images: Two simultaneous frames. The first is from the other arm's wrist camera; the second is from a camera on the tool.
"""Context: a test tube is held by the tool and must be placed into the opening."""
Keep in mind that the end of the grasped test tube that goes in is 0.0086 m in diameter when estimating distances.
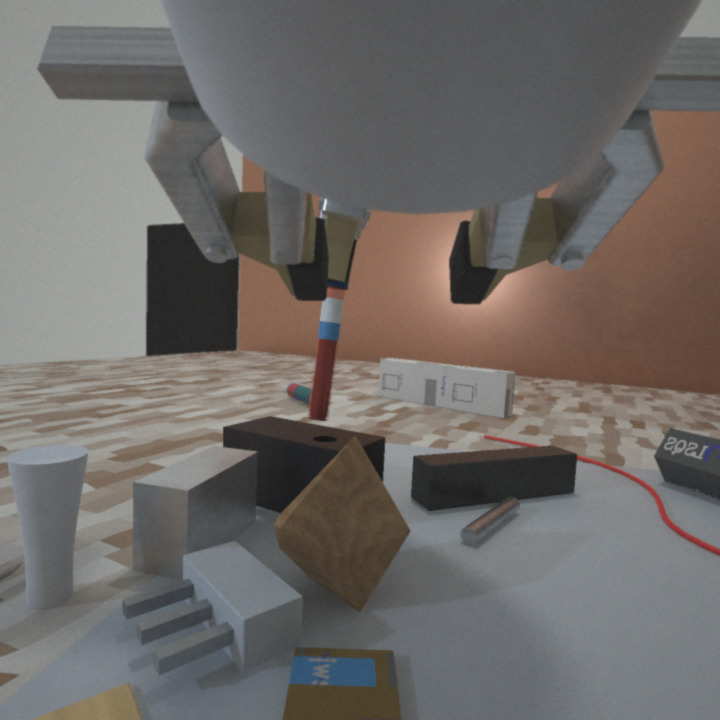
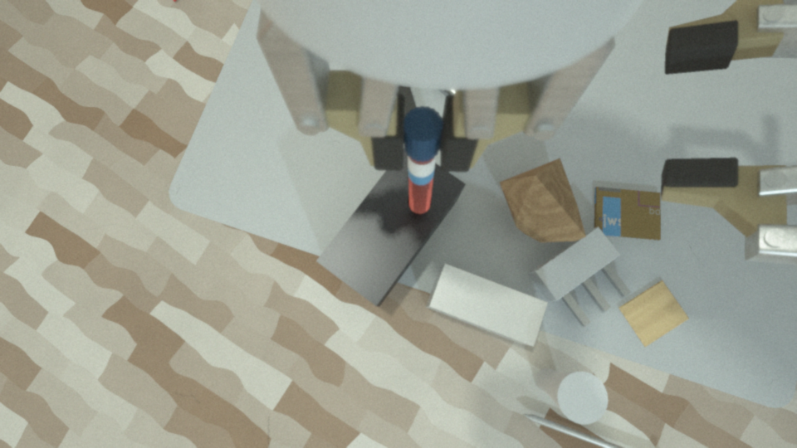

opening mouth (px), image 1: [325, 439]
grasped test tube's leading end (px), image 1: [317, 418]
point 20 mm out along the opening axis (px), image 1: [327, 391]
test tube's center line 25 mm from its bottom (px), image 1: [325, 359]
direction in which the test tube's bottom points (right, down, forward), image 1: [-0.13, 0.99, 0.05]
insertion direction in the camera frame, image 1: [-0.05, 0.99, 0.09]
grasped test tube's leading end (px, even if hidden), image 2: [419, 204]
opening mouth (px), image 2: [419, 201]
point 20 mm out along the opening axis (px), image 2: [421, 189]
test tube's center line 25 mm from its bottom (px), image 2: [420, 182]
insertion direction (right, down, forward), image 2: [0.00, 0.19, 0.98]
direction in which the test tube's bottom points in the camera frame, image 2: [0.03, 0.28, 0.96]
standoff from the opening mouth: 8.4 mm
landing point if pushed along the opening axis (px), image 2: [418, 208]
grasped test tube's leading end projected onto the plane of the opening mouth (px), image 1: [317, 438]

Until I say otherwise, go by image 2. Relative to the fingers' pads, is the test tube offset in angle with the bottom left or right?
right

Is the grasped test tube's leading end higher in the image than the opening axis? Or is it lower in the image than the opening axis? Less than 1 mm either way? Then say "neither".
lower

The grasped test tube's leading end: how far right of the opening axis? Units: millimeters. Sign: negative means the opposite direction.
-0.3

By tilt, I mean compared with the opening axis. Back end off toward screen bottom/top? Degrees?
Toward screen top, 5°

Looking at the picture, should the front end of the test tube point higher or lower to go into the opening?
higher

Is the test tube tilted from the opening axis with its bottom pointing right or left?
right

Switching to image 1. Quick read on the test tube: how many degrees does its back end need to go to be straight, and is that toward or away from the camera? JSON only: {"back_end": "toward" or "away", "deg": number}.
{"back_end": "toward", "deg": 2}
